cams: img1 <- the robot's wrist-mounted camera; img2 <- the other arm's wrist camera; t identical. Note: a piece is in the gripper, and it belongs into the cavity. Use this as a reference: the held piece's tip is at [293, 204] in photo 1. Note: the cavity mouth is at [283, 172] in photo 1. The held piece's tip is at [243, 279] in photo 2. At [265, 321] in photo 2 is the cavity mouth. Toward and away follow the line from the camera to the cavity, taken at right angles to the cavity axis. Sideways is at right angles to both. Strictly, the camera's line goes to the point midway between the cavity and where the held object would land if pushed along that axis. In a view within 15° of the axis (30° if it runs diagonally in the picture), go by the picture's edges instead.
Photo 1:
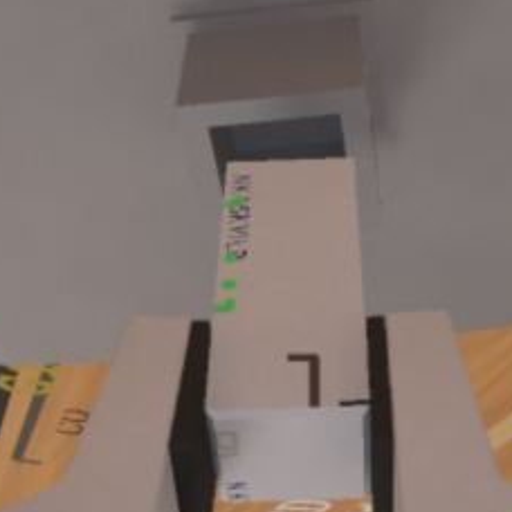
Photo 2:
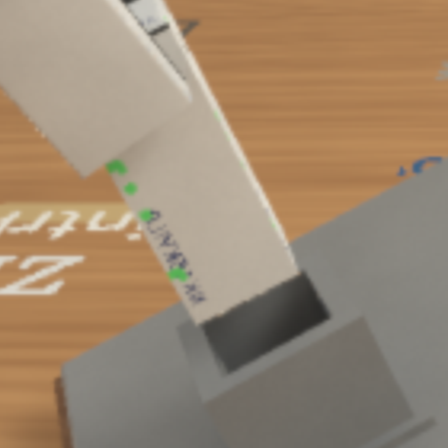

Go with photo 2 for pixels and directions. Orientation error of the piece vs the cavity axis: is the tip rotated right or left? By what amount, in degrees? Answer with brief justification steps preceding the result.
Tip at [243, 279]
20 mm back along its center line: [173, 150]
If it were straight, that would be at [173, 150]
The difference has a component of 0.0 px left
At about 8.25 px/mm, that's 0.0 / 8.25 = 0.0 mm
Its rear end leans asin(0.0 / 20) = 0° that way
Answer: 0°
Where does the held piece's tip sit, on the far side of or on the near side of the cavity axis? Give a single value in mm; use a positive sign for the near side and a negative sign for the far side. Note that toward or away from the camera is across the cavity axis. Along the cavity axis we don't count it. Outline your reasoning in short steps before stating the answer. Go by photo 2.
Photo 2: tip at [243, 279], cavity at [265, 321]
Photo 1: tip at [293, 204], cavity at [283, 172]
Let g be the gap along the axis, d the offset away from photo 2's camera, and s the offset to the right in photo 2
s ≈ 0.1 mm
In photo 2 it looks 6.1 mm out along the axis: 0.89 g + 0.46 d = 6.1
In photo 1 it looks 1.3 mm across the axis (right is positive): 0.99 d + 0.17 s = 1.3
Solving: g = 6.2 mm, d = 1.3 mm
Answer: -1.3
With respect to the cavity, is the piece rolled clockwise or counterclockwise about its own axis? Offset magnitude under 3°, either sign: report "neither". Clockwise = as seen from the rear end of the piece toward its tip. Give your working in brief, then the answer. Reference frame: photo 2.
Across its tip, its midline runs from [198, 301] to [288, 256]
Matched to the cavity, that would run from [198, 303] to [287, 255]
So it's rolled about 5° clockwise
Answer: Clockwise
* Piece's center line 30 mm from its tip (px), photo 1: [292, 402]
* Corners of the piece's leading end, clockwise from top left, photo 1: [233, 163], [347, 158], [350, 243], [242, 247]
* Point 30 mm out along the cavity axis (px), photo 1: [279, 355]
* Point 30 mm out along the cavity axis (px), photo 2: [159, 128]
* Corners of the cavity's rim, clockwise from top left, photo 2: [201, 325], [304, 269], [333, 317], [222, 378]
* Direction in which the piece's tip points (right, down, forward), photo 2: [0.37, 0.83, 0.42]
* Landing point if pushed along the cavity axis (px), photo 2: [263, 316]
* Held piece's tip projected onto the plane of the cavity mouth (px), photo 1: [293, 171]
